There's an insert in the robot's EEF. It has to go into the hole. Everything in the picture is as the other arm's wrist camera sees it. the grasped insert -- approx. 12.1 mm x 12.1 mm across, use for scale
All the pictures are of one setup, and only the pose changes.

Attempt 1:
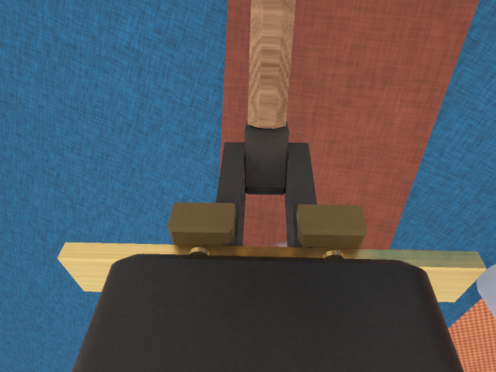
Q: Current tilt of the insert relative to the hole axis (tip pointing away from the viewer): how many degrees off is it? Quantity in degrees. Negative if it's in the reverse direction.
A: 0.0
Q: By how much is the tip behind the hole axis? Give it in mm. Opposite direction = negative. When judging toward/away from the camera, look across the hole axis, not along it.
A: -12
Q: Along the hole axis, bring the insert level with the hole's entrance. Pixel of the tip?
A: (266, 134)

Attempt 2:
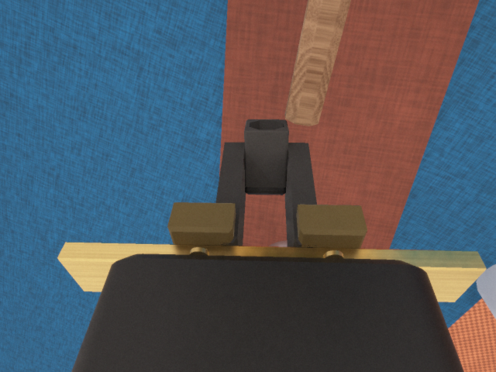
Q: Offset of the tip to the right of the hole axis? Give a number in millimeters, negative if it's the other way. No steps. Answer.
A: 13
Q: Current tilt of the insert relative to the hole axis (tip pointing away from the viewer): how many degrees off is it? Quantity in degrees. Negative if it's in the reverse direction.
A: 6.2
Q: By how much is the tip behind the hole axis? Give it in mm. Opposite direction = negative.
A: 4
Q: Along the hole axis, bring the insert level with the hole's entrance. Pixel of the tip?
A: (301, 122)

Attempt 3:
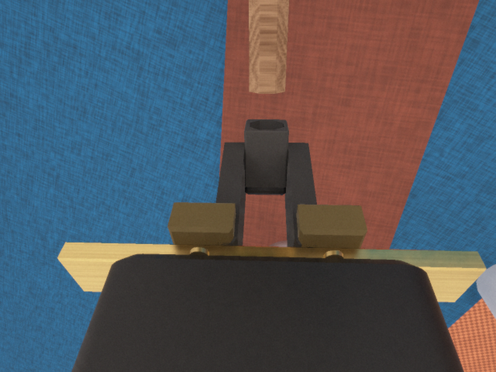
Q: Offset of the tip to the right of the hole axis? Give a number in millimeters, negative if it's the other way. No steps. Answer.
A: 0
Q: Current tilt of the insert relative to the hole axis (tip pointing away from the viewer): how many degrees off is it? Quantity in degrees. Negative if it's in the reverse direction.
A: 0.1
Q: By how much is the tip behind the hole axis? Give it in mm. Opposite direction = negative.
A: 0
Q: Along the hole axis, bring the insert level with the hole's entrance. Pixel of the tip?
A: (266, 124)

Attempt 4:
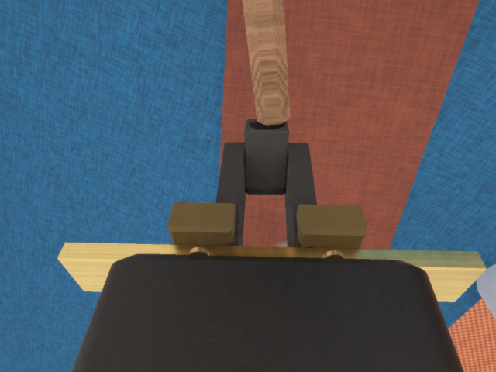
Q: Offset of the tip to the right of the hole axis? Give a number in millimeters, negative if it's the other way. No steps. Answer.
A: 2
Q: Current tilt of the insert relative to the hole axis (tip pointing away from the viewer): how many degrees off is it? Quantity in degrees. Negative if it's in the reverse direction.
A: 11.2
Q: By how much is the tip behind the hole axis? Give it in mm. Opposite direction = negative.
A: 5
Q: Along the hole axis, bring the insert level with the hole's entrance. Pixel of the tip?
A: (273, 121)

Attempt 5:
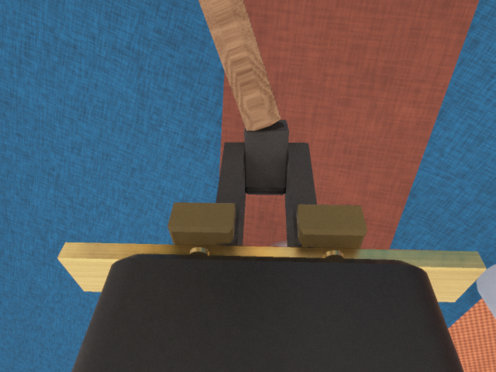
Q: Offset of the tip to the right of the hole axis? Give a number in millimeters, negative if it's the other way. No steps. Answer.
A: -1
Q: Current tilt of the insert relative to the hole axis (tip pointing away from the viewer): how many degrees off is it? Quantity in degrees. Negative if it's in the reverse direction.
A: -1.0
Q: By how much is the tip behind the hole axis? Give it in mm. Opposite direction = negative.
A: -6
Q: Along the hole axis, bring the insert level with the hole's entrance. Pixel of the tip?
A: (263, 129)

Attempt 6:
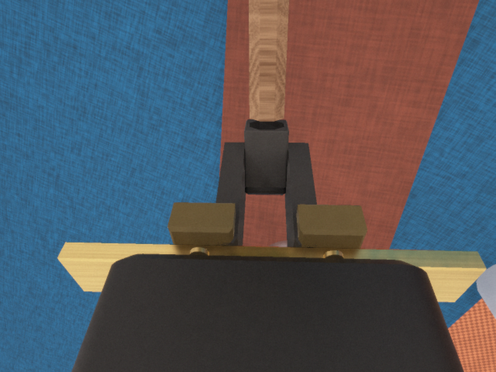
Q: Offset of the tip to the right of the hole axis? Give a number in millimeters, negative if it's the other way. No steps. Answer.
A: 0
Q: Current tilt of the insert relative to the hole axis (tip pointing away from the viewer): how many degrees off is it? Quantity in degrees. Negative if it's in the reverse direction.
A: 0.0
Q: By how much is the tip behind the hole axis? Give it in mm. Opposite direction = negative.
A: 0
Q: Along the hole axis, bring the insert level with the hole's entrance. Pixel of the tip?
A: (266, 124)

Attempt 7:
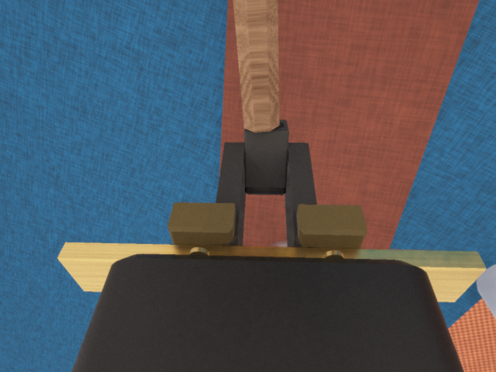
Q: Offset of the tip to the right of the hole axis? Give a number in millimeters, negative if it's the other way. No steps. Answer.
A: -2
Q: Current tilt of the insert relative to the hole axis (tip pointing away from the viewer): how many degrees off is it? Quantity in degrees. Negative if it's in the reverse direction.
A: 11.1
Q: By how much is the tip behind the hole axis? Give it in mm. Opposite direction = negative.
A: -4
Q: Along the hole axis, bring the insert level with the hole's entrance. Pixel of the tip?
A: (261, 128)

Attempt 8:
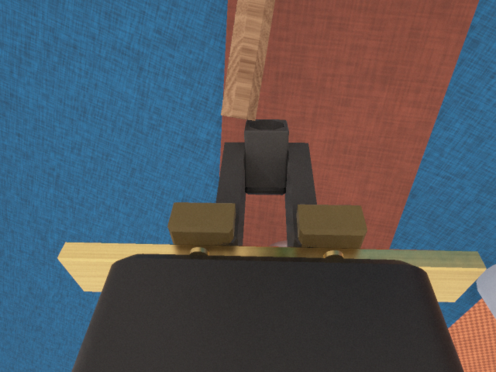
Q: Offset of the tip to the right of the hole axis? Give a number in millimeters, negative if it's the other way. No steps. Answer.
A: -10
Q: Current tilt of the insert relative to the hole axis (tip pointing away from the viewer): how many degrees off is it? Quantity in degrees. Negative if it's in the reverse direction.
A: -15.9
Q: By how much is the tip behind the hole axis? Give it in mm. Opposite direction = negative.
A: -1
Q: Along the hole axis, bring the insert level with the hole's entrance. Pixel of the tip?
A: (237, 125)
